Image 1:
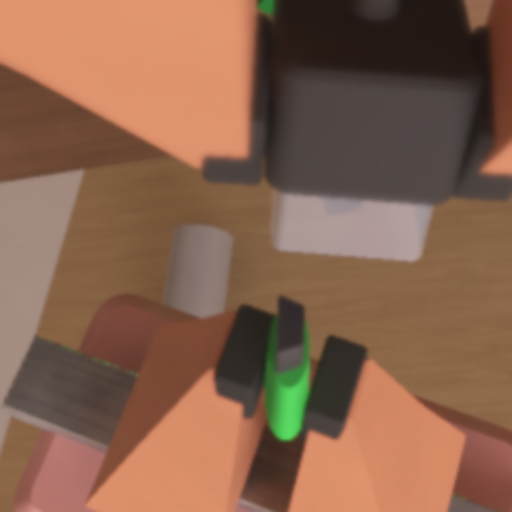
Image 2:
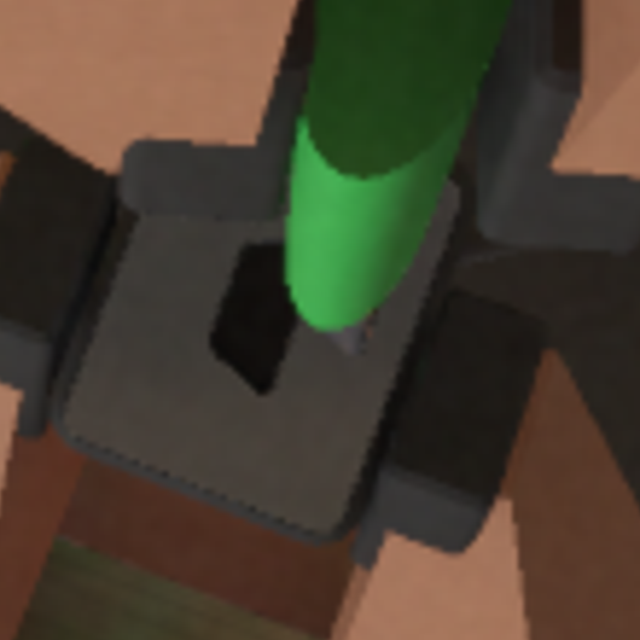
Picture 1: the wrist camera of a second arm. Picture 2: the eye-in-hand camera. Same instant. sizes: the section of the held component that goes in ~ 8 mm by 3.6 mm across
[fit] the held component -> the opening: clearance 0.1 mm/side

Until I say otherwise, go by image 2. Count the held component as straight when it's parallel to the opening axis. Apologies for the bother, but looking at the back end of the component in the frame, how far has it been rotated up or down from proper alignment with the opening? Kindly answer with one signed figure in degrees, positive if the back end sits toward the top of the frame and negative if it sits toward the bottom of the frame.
+19°
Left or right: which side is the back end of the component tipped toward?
Right
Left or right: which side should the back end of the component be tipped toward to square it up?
Left
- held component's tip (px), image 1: (291, 324)
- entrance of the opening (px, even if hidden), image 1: (342, 188)
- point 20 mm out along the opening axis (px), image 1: (321, 308)
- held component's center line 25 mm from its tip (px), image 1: (286, 386)
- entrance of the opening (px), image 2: (261, 307)
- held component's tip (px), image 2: (351, 262)
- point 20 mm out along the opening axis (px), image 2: (260, 314)
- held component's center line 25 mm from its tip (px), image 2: (404, 34)
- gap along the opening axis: 27.7 mm
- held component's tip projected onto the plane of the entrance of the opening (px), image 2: (337, 261)
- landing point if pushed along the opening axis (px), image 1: (315, 163)
